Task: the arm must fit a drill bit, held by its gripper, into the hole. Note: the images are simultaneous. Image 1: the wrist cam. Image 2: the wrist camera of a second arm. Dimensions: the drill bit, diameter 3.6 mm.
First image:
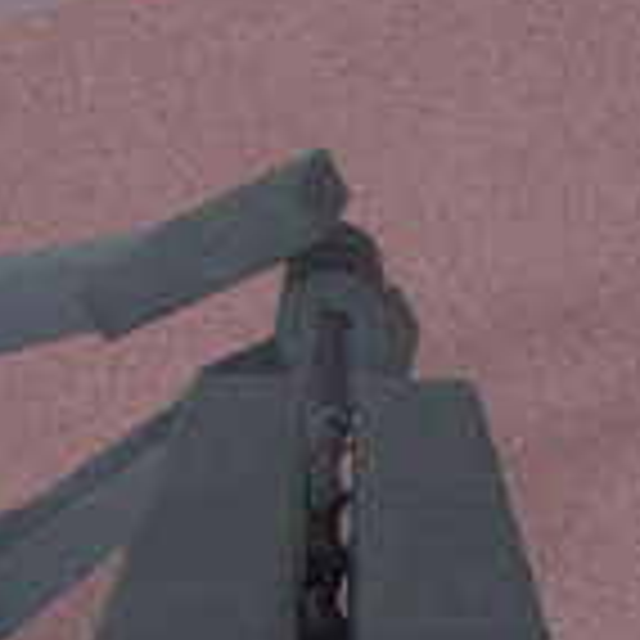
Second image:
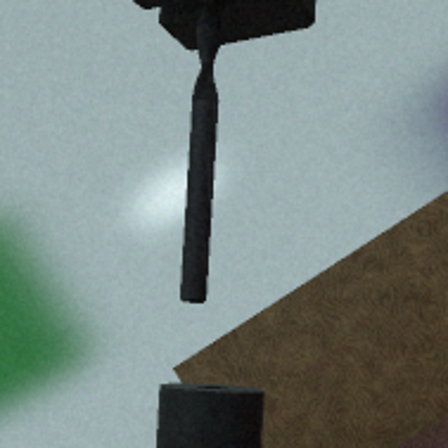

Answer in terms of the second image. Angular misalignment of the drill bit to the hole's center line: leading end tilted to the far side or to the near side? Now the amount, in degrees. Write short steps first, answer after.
If it were straight, the drill bit would be seen about 94° from end-on
It's seen about 94° from end-on
Its rear end leans 94 - 94 = 0°
Final answer: 0 deg

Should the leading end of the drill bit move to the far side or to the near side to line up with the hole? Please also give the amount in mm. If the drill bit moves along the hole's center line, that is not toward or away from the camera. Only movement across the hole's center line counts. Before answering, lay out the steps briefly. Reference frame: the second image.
The second image: leading end at (192, 302), hole at (212, 387)
The first image: leading end at (331, 327), hole at (332, 326)
Let g be the gap along the axis, d the offset away from the second image's camera, and s the offset to the right in the second image
s ≈ -3.3 mm
In the second image it looks 11.4 mm out along the axis: 1.0 g + 0.07 d = 11.4
In the first image it looks -0.1 mm across the axis (right is positive): 0.87 d + 0.5 s = -0.1
Solving: g = 11.3 mm, d = 1.8 mm
Final answer: 1.8 mm to the near side

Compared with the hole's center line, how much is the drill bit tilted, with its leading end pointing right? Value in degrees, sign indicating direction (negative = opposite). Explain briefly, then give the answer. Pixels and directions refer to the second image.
Leading end at (192, 302)
30 mm back along its center line: (206, 83)
If it were straight, that would be at (205, 83)
The difference has a component of 0.6 px right
At about 7.35 px/mm, that's 0.6 / 7.35 = 0.1 mm
Its rear end leans asin(0.1 / 30) = 0° that way
Final answer: 0
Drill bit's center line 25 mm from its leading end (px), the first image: (330, 418)
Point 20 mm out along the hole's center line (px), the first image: (330, 389)
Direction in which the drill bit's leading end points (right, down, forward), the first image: [-0.07, -0.20, 0.98]
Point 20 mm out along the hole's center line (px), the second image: (221, 238)
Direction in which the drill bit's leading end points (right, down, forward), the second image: [-0.06, 1.00, -0.01]
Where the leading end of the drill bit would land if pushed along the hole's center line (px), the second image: (188, 385)
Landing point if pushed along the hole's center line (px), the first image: (332, 297)

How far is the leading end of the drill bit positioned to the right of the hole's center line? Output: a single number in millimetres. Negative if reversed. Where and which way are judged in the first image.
-0.1
